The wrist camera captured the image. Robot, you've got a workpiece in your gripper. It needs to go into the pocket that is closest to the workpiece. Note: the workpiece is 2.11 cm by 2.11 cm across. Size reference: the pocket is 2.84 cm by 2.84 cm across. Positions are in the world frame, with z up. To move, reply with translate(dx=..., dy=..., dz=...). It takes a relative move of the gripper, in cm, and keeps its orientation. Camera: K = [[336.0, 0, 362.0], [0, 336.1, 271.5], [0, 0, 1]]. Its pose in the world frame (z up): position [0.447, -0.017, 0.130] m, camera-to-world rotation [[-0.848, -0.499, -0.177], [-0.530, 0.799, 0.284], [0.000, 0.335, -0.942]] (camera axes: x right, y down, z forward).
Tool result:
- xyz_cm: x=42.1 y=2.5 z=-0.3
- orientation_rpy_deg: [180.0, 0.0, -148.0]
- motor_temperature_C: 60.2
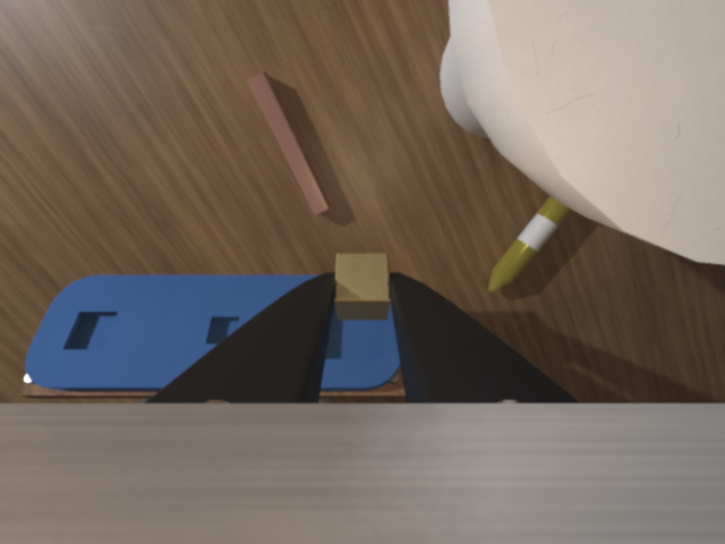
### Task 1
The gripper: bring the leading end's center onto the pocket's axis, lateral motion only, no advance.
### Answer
translate(dx=0.1, dy=0.6, dz=0.5)
